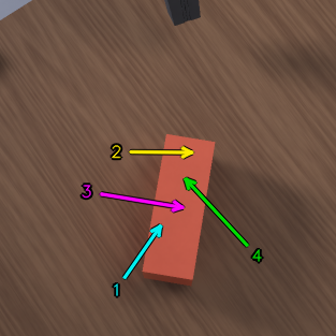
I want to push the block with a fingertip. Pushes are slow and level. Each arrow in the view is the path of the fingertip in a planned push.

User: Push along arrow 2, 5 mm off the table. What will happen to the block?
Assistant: It slides, and turns clockwise by about 25° (seen from above).

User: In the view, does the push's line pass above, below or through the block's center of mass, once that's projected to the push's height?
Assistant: Above it

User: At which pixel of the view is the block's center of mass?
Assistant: (179, 211)

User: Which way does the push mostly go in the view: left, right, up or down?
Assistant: right

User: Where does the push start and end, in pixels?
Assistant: From (130, 151) to (191, 152)
